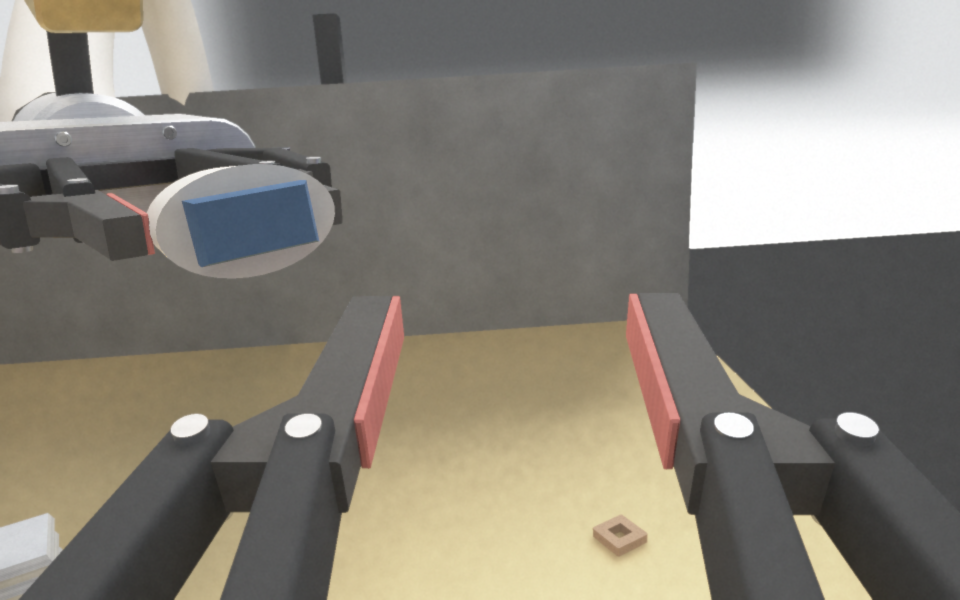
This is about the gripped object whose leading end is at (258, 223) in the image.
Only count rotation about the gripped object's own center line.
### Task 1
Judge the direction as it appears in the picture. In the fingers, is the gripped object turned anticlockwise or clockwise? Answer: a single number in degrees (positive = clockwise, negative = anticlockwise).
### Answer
-4
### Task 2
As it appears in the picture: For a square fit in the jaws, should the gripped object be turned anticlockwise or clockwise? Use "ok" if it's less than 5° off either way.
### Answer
ok
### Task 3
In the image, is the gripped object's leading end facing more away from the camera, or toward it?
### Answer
Toward
